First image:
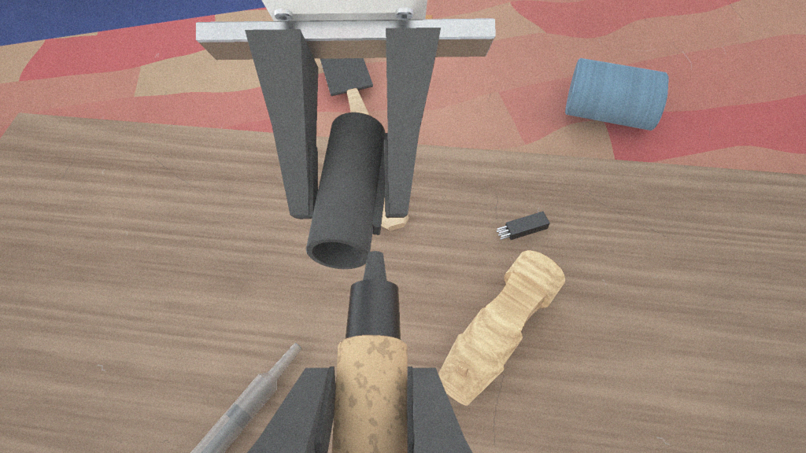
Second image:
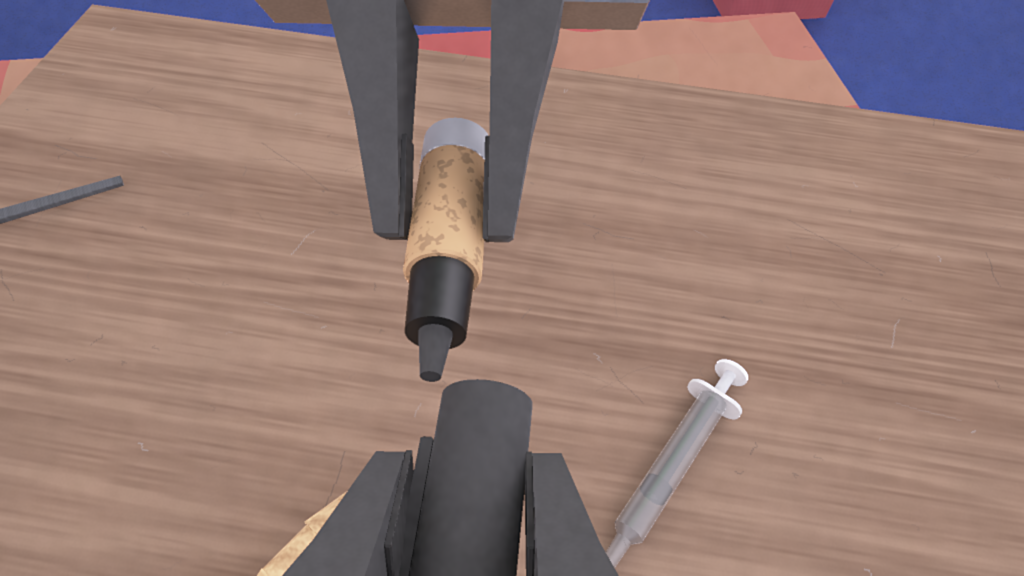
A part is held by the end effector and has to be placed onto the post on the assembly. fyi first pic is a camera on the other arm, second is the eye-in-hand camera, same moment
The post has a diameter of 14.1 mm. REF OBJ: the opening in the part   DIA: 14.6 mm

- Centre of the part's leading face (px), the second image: (487, 398)
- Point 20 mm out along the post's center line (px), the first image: (377, 192)
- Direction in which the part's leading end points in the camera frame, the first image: [-0.08, 0.84, -0.53]
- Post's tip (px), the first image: (375, 254)
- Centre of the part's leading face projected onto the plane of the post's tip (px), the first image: (337, 261)
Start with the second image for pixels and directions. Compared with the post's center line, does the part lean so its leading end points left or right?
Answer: Right
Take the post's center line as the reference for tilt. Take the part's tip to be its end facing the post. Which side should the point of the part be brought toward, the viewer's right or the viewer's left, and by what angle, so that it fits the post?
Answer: The viewer's left, 4°
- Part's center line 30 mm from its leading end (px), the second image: (465, 558)
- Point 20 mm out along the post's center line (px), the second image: (418, 476)
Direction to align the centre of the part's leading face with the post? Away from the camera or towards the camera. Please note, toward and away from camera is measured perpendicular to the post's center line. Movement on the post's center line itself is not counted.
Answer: Towards
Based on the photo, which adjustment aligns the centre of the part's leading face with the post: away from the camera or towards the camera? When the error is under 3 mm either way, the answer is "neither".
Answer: Towards
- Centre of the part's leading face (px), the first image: (337, 255)
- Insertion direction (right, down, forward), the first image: [0.00, 0.88, -0.48]
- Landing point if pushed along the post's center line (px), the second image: (487, 389)
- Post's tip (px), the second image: (430, 376)
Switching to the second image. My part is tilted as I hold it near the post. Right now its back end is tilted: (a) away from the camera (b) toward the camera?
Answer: a
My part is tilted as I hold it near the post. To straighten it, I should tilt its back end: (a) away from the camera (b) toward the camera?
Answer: b
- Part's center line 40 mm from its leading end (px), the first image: (355, 147)
